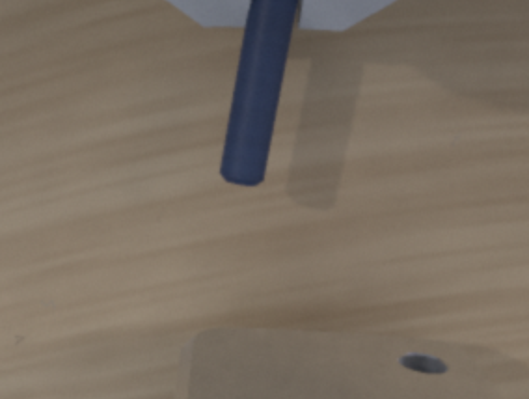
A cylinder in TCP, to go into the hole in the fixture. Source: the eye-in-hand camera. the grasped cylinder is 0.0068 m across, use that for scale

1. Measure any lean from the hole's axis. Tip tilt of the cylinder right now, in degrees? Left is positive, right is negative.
+6.9°
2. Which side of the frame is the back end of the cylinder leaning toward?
Right
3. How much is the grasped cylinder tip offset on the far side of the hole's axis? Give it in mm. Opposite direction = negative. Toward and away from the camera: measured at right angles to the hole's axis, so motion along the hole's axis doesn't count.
6.5
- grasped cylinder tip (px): x=240, y=183
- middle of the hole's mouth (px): x=423, y=362
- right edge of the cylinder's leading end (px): x=255, y=186
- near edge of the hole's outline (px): x=425, y=372
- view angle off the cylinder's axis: 82.5°
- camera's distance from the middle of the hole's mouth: 10.6 cm
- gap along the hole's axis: 23.1 mm
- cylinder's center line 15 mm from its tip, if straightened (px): x=245, y=85
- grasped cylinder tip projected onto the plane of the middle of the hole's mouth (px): x=233, y=325
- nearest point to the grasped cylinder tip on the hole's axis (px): x=447, y=212
